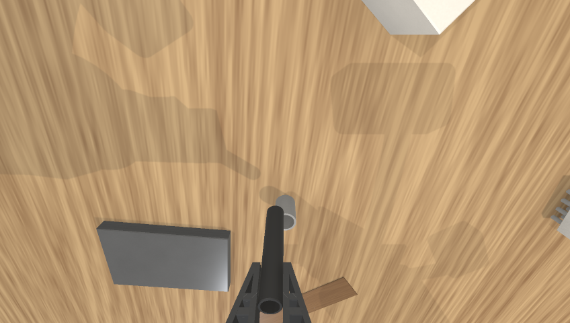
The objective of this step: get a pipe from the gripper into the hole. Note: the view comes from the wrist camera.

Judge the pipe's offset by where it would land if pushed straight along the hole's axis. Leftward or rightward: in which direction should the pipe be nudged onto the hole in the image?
Rightward
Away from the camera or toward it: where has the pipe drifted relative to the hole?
Toward it
